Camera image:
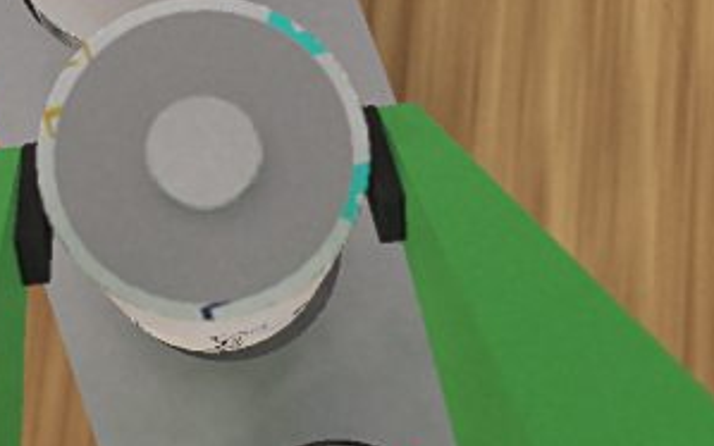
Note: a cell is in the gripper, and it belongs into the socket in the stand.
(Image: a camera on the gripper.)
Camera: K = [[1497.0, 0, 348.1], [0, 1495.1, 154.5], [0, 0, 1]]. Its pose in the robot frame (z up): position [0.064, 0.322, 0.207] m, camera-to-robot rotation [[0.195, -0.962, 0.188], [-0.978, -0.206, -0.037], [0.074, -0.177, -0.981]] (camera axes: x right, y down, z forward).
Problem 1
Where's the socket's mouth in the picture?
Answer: (227, 246)

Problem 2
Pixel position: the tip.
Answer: (213, 234)

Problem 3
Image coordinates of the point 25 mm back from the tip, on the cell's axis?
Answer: (209, 201)

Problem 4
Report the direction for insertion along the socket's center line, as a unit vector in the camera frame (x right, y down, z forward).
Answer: [-0.07, 0.18, 0.98]

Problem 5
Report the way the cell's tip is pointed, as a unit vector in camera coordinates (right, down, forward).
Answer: [-0.07, 0.18, 0.98]

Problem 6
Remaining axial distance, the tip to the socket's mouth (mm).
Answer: Can't tell exactly from nearly end-on: about 6 to 25 mm. A look from the side would settle it.

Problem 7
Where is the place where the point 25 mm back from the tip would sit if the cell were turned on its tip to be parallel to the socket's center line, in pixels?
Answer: (209, 201)

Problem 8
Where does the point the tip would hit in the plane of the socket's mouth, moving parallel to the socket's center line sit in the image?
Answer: (215, 249)

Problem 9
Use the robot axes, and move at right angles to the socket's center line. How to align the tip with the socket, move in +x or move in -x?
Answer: +x

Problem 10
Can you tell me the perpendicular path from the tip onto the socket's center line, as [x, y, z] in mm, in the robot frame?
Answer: [0.6, -1.4, 0.0]

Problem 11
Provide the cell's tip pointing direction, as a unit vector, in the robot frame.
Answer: [0.00, 0.00, -1.00]

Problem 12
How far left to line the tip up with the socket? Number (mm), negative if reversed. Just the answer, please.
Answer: -1

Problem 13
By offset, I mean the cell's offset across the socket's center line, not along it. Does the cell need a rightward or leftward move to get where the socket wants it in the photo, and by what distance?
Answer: Rightward, 1 mm

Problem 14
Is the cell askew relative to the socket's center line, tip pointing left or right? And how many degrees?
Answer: 0 deg

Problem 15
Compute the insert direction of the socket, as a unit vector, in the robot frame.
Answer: [0.00, 0.00, -1.00]

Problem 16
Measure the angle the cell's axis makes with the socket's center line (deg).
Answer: 0
